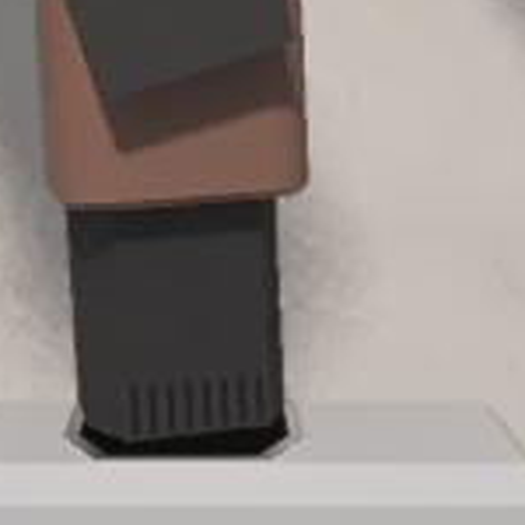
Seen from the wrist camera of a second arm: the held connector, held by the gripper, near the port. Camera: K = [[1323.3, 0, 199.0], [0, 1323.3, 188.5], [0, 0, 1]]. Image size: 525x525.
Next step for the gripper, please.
Swing the held connector's tail end 3° right, pivoting on its tip. Roll it 11° clockwise, as seen from its tail end. Then push it straight in.
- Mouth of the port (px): (184, 430)
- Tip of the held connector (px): (185, 413)
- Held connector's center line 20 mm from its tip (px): (170, 150)
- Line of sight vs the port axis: 73°
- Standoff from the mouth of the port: 1.4 mm
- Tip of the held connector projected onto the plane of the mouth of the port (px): (185, 431)
